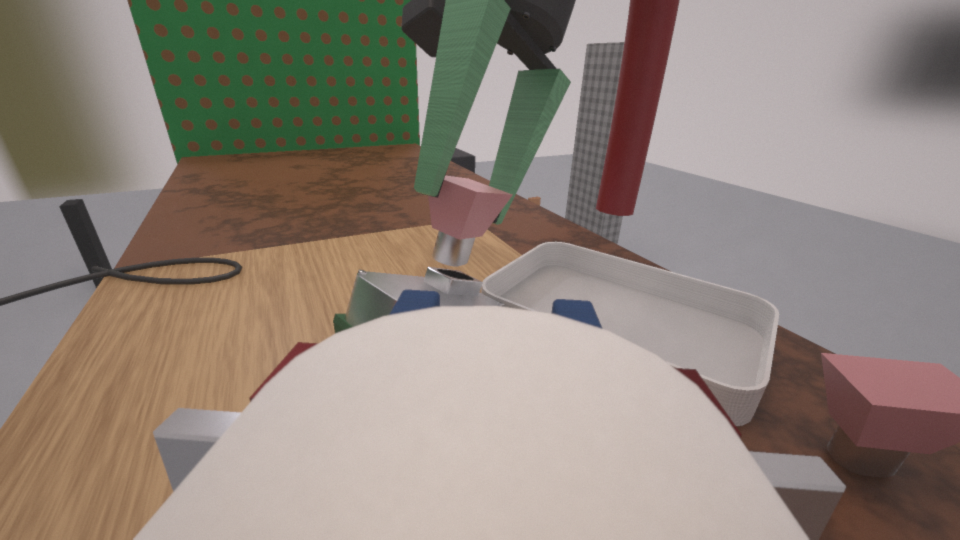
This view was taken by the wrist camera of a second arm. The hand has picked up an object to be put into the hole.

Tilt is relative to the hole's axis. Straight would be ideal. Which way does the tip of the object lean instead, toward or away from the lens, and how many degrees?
Away from the lens, 8°

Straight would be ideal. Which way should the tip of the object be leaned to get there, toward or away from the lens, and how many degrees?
Toward the lens, 8°

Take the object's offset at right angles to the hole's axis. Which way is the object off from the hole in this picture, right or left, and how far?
Left, 7.2 mm
